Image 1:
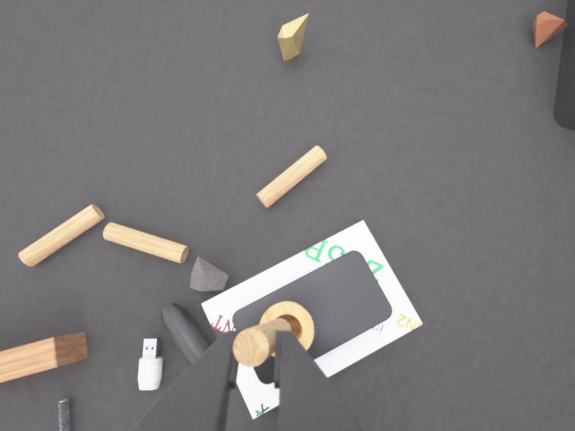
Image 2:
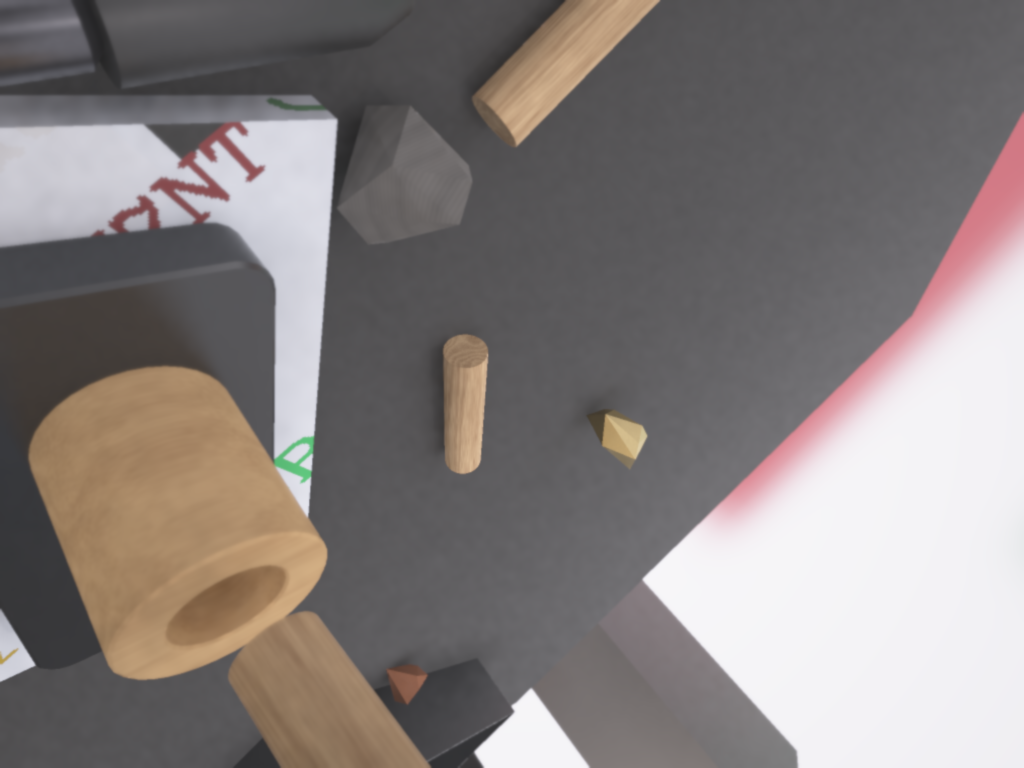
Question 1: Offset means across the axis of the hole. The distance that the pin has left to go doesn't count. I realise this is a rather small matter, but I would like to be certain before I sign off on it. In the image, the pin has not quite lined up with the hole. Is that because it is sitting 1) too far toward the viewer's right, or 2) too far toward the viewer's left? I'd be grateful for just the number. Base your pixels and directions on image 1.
2
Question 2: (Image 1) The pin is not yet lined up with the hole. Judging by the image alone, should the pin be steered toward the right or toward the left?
Toward the right
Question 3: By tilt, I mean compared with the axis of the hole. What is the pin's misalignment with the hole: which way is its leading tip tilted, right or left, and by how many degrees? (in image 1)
Right, 8 degrees
